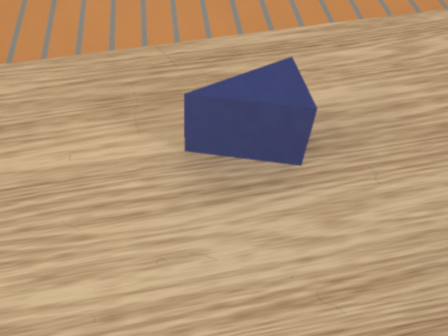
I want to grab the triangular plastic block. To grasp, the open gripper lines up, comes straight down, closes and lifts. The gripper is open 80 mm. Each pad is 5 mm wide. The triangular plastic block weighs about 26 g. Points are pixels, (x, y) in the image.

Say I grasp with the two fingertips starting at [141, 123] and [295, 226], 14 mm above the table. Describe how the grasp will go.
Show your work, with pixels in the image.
Way in: clear.
Between the pads: nothing. They close 8 mm to the side of it.
Answer: The fingers miss it, and close on air.
